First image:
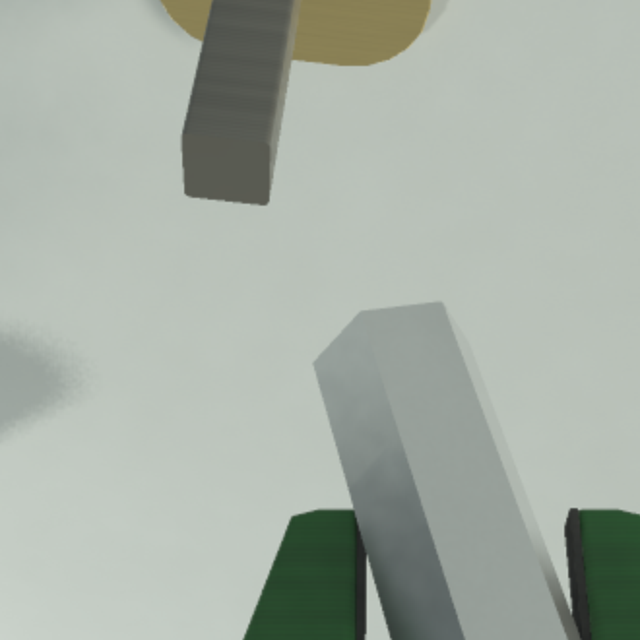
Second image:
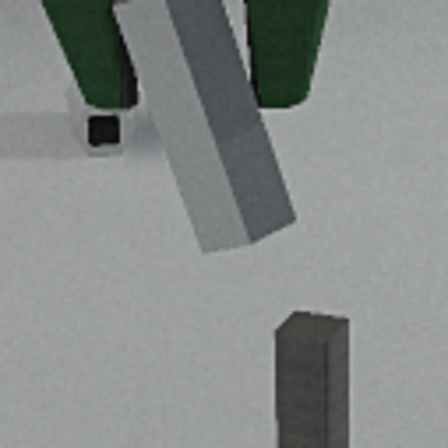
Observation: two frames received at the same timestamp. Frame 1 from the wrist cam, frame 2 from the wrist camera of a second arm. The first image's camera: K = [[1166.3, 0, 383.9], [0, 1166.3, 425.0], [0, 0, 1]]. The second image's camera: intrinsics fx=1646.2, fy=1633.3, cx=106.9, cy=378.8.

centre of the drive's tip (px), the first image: (226, 170)
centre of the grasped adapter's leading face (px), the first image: (391, 350)
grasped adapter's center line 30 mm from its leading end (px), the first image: (462, 564)
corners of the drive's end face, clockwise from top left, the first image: (180, 132), (270, 143), (269, 206), (184, 196)
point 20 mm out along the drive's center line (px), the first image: (198, 313)
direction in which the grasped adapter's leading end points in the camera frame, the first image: [-0.25, -0.81, 0.53]
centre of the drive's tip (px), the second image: (311, 325)
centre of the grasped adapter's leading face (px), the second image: (248, 231)
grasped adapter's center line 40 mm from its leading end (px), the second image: (172, 14)
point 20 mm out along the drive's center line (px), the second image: (310, 209)
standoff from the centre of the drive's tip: 5.7 mm
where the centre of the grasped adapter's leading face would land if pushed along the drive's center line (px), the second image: (249, 261)
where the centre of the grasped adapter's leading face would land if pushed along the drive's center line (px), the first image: (394, 314)
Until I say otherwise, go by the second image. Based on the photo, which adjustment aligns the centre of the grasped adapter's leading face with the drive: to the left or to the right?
right
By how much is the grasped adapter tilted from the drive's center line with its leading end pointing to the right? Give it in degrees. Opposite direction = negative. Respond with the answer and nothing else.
17
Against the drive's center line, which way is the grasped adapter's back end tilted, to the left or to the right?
left
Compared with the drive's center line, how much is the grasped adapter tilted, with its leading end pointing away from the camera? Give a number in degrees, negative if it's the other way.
-6
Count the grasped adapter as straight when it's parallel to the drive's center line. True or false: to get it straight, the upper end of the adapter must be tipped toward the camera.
True
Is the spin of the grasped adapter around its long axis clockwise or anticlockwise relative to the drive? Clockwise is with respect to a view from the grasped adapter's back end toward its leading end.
clockwise
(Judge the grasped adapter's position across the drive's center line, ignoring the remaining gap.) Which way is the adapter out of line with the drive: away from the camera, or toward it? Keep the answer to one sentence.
It is out of line away from the camera.
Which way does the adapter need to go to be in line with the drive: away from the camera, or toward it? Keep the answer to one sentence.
It needs to go toward the camera.
